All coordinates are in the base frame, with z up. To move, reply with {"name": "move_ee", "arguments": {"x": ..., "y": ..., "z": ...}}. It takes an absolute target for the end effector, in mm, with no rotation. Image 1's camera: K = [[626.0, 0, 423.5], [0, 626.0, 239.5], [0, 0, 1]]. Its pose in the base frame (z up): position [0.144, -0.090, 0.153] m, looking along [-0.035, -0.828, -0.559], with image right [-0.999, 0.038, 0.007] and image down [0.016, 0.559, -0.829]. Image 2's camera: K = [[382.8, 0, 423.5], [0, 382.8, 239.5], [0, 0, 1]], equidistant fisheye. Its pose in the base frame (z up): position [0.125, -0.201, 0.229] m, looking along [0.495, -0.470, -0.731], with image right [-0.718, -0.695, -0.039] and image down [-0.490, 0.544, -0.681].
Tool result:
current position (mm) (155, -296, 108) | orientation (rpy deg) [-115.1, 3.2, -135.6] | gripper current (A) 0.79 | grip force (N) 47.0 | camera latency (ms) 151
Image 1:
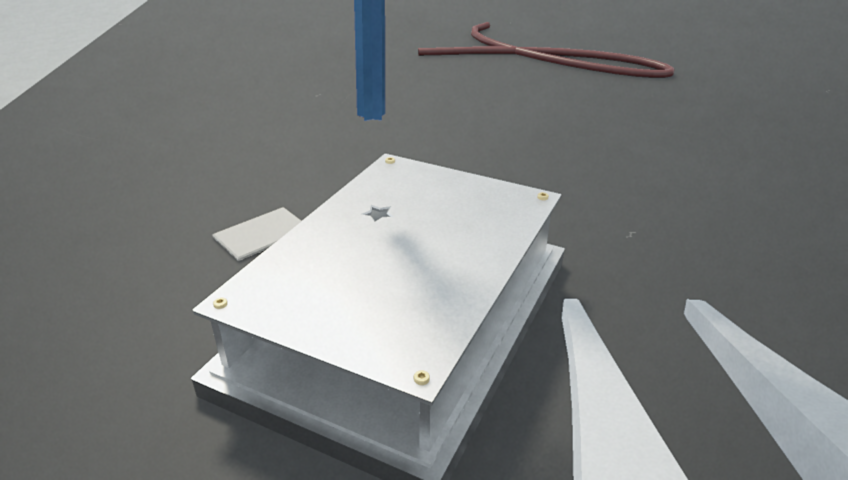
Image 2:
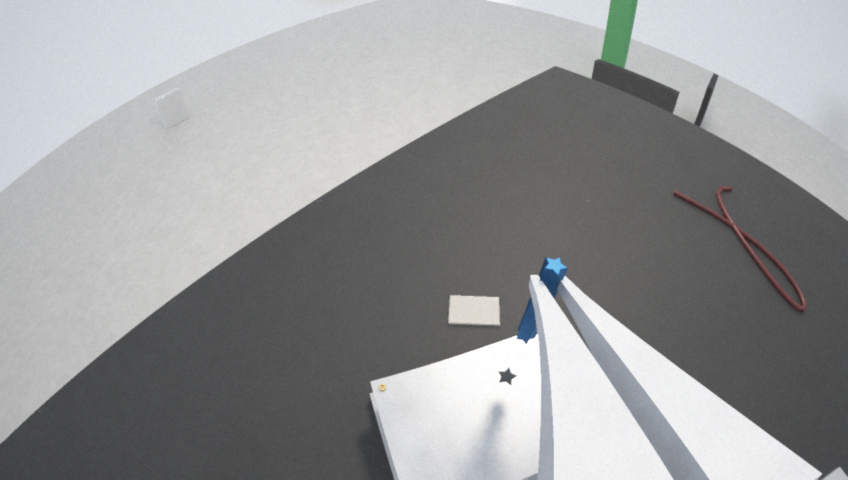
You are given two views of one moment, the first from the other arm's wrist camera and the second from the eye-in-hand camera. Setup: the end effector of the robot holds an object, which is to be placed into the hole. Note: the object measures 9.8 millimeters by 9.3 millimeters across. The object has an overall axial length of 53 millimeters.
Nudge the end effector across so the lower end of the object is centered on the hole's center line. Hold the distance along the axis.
{"name": "move_ee", "arguments": {"x": 154, "y": -288, "z": 108}}

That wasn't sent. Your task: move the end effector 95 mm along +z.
{"name": "move_ee", "arguments": {"x": 155, "y": -296, "z": 203}}
